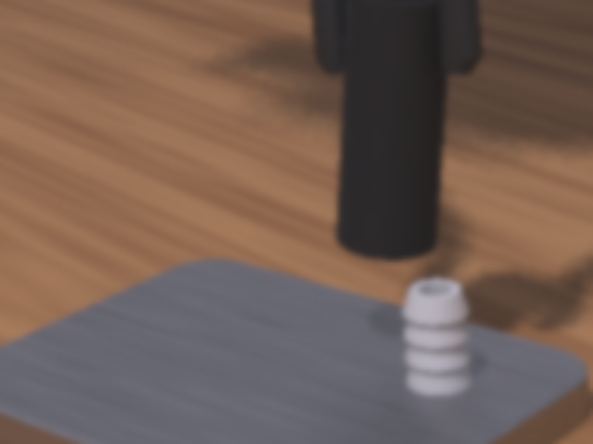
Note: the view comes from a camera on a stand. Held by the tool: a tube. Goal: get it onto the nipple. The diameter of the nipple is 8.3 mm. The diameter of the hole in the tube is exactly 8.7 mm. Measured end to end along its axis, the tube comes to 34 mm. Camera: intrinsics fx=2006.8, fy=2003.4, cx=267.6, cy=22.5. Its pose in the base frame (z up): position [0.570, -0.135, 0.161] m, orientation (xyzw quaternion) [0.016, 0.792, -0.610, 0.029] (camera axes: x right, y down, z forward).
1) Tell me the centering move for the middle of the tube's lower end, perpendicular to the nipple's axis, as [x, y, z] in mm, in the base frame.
[-5.4, 11.6, 0.0]

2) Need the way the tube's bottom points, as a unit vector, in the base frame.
[0.10, -0.04, -0.99]

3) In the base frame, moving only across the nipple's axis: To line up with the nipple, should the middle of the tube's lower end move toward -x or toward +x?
-x

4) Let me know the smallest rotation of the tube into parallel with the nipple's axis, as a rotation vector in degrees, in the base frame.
[2, 6, 0]

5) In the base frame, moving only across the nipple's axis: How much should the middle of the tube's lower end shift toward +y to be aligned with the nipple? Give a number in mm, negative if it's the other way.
11.6

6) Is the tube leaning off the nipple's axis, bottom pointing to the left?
Yes

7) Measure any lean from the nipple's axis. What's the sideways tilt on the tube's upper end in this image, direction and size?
Right, 6°

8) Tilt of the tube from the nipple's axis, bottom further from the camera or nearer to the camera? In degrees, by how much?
2° further

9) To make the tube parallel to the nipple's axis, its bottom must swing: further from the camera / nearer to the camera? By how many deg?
2° nearer

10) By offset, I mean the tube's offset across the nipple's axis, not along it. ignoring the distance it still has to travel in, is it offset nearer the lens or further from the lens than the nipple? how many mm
further from the lens, 11.4 mm

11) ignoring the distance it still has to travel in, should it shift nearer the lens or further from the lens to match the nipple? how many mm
nearer the lens, 11.4 mm

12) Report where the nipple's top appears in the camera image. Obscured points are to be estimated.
[434, 289]

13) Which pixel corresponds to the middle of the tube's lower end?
[386, 241]

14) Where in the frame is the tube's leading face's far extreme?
[385, 221]

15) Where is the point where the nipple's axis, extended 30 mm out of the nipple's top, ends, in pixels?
[423, 60]

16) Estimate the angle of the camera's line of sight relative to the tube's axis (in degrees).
67

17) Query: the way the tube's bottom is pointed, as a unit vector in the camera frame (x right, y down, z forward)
[-0.04, 0.95, 0.29]

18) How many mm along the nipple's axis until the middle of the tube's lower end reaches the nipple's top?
2.3 mm

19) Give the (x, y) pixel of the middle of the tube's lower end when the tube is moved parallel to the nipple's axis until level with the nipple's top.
[387, 257]

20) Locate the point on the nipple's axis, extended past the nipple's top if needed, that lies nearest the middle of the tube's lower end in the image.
[434, 272]

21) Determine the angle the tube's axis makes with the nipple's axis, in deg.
6
